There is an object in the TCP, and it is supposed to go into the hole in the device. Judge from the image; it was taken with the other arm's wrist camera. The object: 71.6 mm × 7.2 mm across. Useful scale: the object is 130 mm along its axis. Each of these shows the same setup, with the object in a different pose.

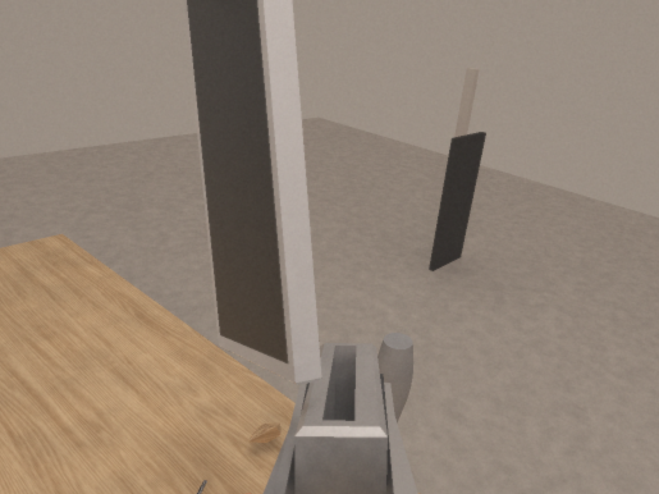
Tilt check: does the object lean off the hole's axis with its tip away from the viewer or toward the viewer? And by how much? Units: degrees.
toward, 4°

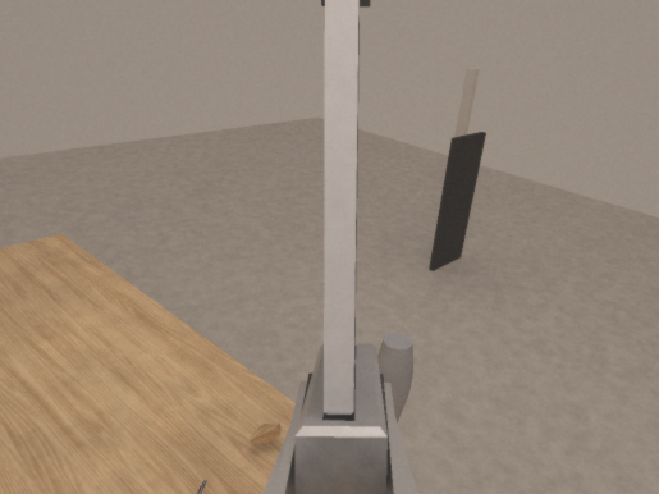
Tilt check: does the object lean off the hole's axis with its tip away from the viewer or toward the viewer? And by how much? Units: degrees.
0°
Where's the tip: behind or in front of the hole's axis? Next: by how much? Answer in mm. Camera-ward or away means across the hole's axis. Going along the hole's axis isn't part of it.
0.0 mm
